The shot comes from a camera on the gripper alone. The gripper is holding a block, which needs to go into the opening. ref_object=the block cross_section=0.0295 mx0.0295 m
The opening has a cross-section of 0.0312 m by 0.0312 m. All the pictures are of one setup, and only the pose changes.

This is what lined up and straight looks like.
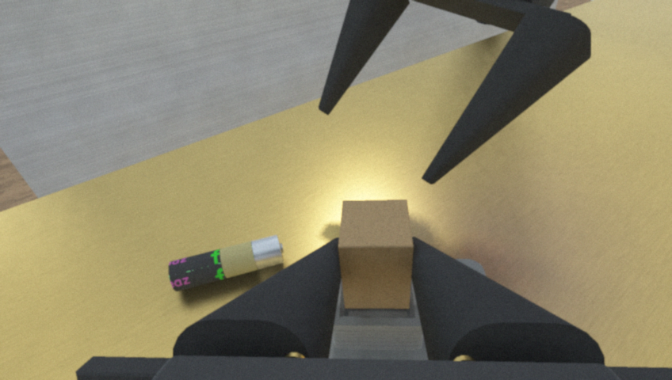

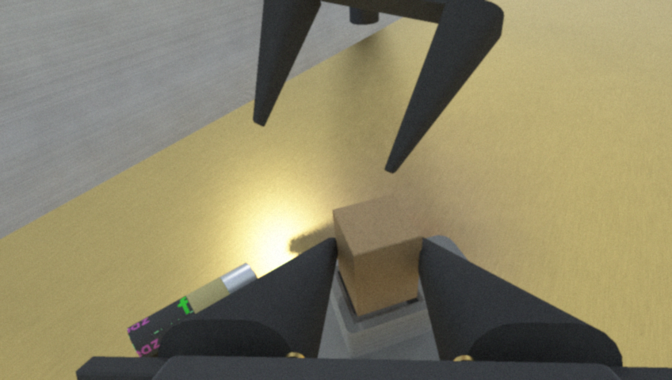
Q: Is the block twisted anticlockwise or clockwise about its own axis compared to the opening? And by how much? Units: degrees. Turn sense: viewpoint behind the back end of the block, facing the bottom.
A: 0 degrees

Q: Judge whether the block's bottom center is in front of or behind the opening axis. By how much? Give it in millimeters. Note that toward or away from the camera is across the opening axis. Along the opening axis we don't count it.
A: 0.0 mm

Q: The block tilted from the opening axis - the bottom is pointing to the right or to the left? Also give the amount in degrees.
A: 0 degrees

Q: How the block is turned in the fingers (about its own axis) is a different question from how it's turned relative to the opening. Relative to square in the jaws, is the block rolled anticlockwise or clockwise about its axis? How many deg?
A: 21 degrees anticlockwise

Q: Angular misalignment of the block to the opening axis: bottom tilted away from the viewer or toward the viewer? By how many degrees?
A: 0 degrees

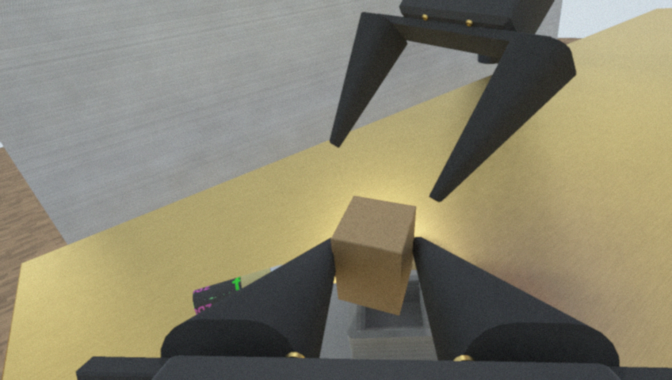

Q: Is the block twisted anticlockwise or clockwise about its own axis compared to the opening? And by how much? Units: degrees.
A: 17 degrees clockwise

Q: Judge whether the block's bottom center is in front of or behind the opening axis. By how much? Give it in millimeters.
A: 0.1 mm behind

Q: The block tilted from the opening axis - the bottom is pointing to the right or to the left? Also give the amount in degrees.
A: 4 degrees left

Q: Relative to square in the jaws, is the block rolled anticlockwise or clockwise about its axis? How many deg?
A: 17 degrees clockwise

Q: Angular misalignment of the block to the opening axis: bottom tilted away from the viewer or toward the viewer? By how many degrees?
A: 8 degrees away

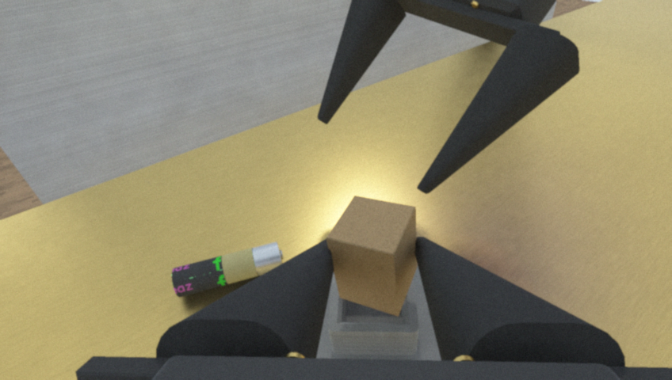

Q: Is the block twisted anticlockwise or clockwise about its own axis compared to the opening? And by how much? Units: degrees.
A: 22 degrees clockwise

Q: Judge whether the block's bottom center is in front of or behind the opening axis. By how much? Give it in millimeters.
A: 2.0 mm in front

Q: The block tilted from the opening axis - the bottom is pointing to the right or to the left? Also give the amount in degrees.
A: 4 degrees right

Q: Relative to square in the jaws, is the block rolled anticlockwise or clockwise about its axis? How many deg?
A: 22 degrees clockwise

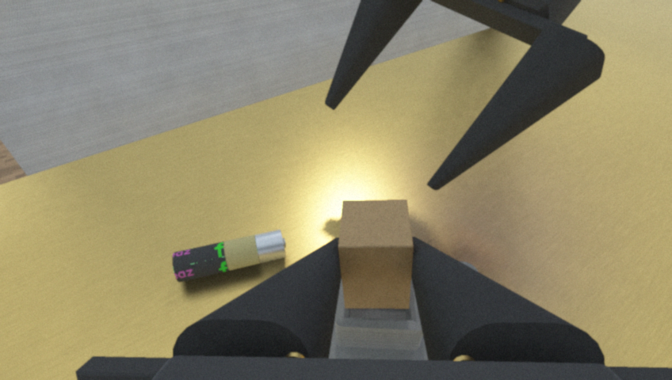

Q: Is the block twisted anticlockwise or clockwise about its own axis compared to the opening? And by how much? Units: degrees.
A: 0 degrees

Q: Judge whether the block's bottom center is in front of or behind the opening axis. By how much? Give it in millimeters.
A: 3.6 mm in front

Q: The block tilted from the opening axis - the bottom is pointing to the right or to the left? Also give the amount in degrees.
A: 5 degrees right

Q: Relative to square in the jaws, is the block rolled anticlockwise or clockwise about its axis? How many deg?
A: 0 degrees

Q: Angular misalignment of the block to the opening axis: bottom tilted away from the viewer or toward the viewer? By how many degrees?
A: 3 degrees toward
